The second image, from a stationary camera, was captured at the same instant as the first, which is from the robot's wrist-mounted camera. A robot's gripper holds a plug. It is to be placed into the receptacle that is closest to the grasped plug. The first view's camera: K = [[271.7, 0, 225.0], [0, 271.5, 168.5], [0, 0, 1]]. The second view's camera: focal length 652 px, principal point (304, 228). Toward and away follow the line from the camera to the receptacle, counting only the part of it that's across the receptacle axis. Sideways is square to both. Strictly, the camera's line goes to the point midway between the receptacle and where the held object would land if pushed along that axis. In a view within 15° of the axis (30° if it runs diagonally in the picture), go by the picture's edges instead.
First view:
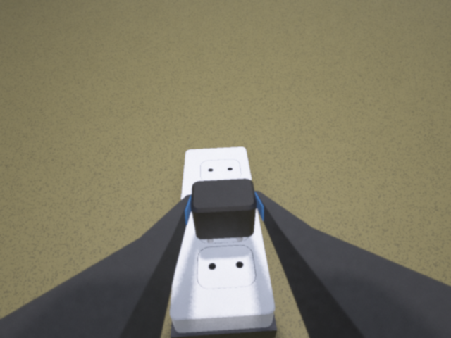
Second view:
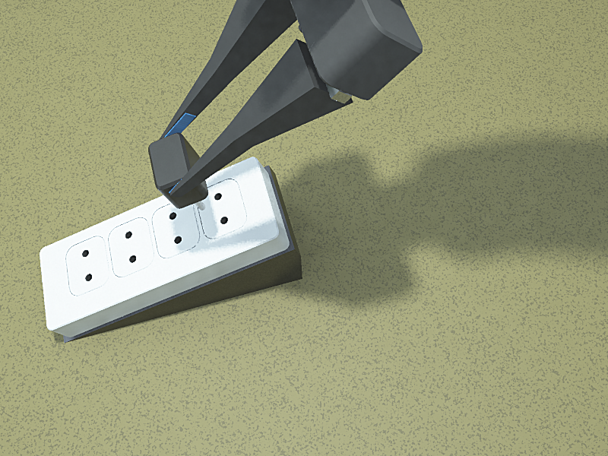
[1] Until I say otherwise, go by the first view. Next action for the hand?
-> Swing the plug's tail end 3 degrees to the far side, pivoting on its tip. Shift the plug 3.9 mm to the near side. Then push it straight in.
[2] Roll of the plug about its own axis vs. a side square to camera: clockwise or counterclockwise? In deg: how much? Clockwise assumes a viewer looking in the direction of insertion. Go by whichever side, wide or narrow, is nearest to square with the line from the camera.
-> 1 degree counterclockwise
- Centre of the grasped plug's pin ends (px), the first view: (225, 240)
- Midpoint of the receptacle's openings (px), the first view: (225, 265)
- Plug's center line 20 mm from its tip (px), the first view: (224, 221)
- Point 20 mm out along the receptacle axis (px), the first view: (225, 248)
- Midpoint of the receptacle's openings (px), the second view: (221, 208)
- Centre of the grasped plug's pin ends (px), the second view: (199, 195)
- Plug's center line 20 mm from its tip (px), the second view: (186, 180)
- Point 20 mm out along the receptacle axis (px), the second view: (208, 195)
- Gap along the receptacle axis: 24.2 mm
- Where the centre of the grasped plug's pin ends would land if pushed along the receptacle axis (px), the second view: (215, 210)
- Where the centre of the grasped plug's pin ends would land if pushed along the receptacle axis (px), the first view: (225, 260)
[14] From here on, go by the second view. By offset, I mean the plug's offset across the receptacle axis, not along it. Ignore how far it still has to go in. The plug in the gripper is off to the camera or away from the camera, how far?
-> Away from the camera, 2.0 mm.
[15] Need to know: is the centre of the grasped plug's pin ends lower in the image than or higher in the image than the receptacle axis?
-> Lower
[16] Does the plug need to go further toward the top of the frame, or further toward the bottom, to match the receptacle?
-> Further toward the top
